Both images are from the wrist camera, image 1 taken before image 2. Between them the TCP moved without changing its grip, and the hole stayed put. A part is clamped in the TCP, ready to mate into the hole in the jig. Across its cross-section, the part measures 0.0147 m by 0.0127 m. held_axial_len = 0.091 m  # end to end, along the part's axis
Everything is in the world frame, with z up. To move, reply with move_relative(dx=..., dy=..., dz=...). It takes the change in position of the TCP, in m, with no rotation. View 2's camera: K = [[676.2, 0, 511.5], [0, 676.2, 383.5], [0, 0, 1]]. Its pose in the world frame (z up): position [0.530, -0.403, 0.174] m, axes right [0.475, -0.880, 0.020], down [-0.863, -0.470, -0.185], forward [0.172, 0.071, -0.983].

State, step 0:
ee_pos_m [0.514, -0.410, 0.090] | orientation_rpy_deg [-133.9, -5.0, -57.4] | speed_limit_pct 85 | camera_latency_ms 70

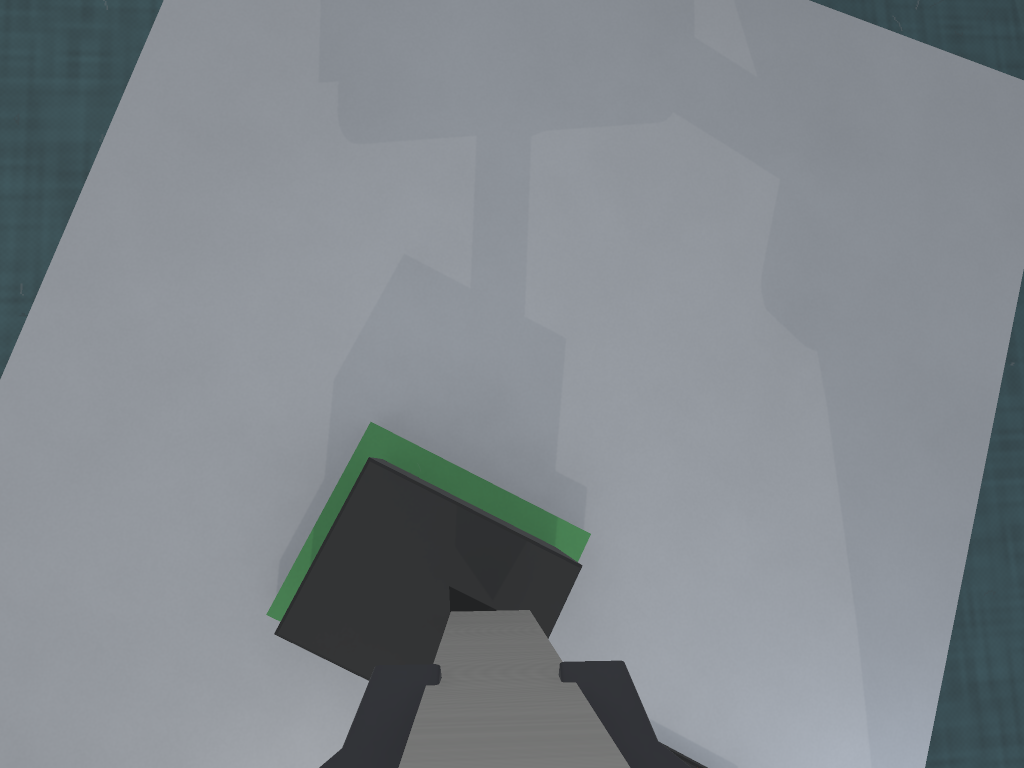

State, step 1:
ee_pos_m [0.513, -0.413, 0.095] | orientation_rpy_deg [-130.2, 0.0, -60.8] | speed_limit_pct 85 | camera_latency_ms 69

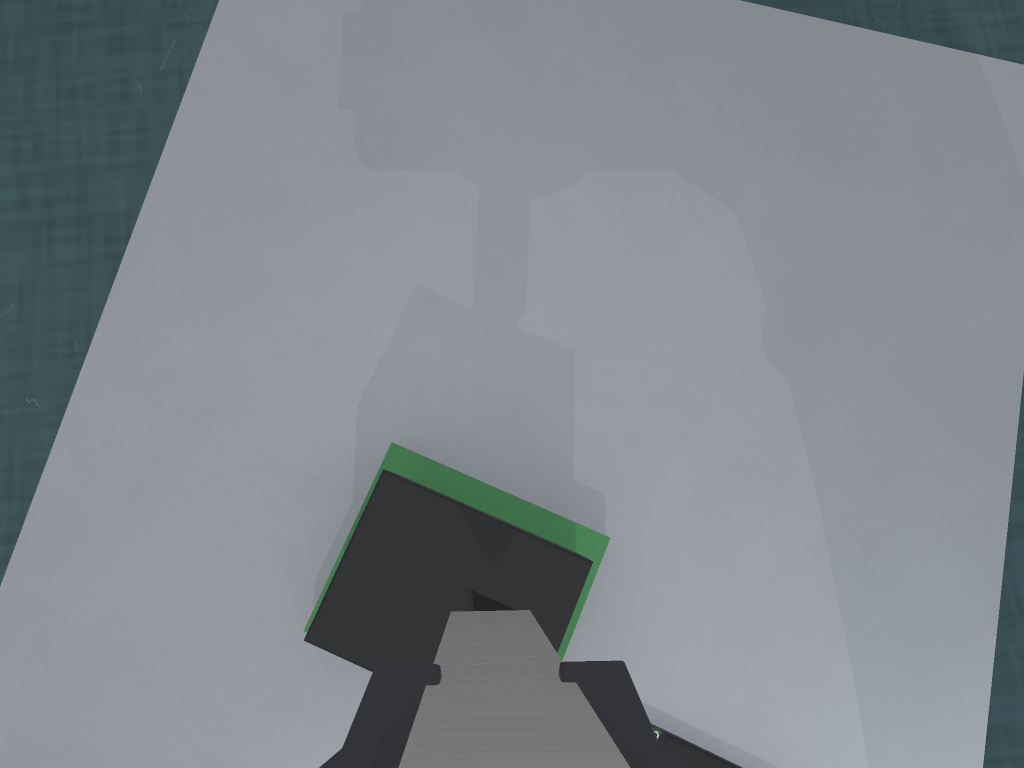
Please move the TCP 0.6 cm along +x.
move_relative(dx=0.006, dy=0.000, dz=0.000)
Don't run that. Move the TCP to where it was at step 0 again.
move_relative(dx=0.001, dy=0.003, dz=-0.005)
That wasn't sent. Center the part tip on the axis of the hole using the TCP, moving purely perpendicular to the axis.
move_relative(dx=0.000, dy=0.000, dz=0.000)
